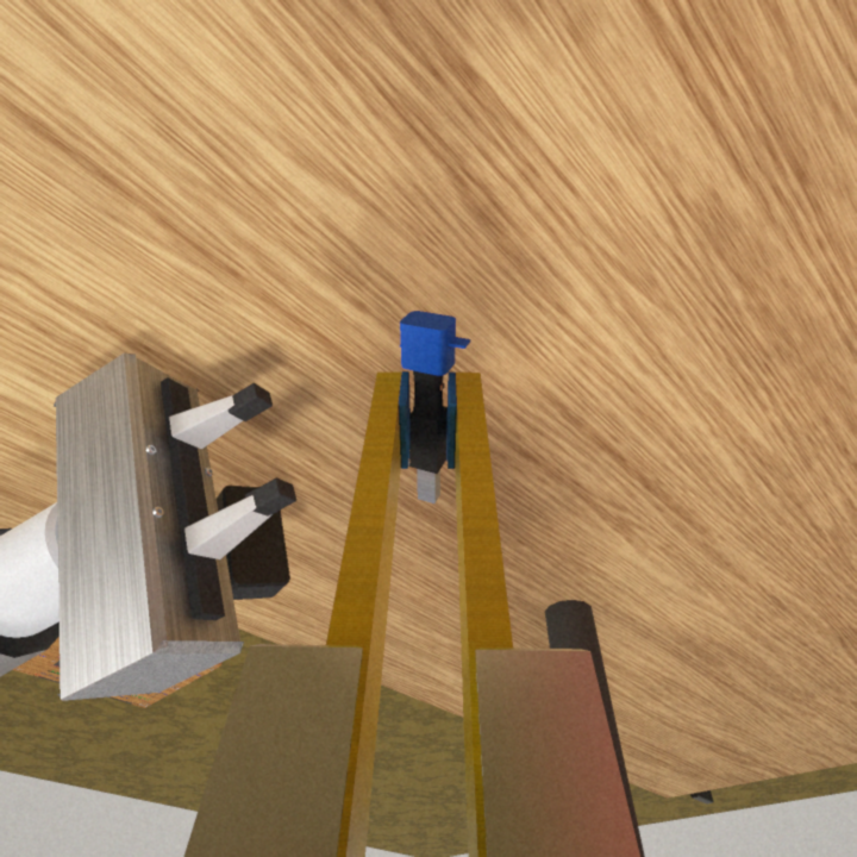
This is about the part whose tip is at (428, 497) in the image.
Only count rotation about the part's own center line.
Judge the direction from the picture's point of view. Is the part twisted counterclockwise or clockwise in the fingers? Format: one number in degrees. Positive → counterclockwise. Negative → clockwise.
-22
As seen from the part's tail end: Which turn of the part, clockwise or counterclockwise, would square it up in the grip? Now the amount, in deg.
counterclockwise, 22°
